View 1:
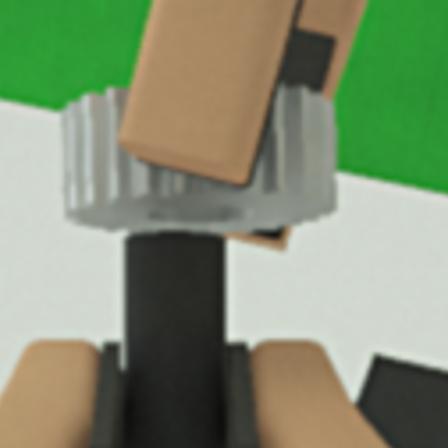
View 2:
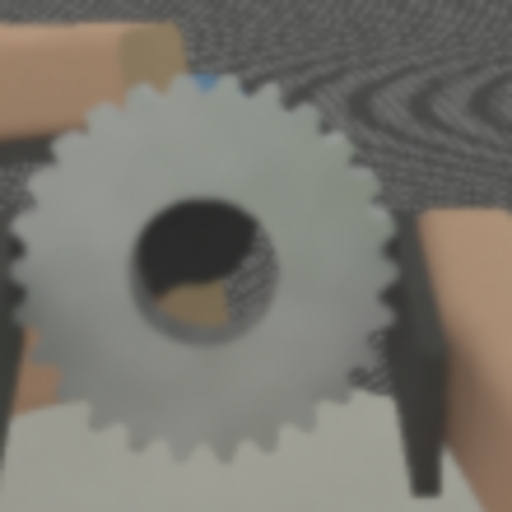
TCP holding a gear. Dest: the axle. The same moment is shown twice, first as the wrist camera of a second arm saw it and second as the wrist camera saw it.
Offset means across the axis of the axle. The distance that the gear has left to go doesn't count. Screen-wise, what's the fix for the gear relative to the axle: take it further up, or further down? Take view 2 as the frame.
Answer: Take it further up on the screen.
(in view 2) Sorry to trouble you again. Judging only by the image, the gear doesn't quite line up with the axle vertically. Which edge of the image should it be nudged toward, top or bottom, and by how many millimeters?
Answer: Top, 3 mm
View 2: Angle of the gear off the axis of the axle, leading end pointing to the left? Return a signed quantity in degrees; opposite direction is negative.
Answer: -1.4
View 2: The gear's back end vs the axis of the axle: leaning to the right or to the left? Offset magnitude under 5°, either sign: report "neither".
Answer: neither
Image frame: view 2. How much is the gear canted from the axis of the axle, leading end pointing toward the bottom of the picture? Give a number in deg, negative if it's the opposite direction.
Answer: +1.5
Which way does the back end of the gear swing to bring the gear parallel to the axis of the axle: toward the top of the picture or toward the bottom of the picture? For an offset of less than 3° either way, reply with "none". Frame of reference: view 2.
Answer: none
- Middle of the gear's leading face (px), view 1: (200, 215)
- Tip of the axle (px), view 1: (174, 238)
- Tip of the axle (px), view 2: (190, 220)
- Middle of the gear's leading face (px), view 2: (206, 255)
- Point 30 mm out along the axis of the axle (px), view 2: (185, 267)
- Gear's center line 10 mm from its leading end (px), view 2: (203, 269)
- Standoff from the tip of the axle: 3 mm
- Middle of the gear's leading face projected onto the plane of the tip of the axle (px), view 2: (207, 251)
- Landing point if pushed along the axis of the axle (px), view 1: (200, 240)
